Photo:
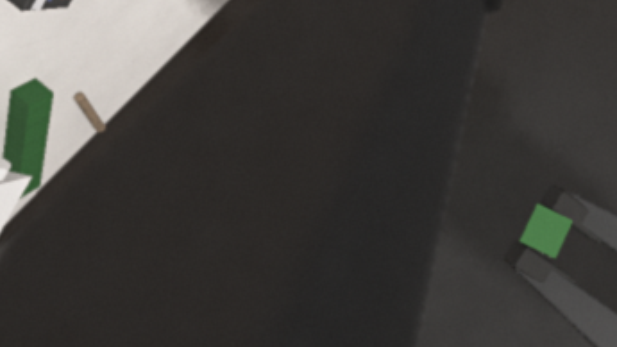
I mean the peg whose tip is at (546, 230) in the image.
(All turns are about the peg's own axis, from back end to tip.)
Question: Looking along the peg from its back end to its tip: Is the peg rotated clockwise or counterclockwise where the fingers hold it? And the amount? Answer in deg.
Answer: 8° clockwise
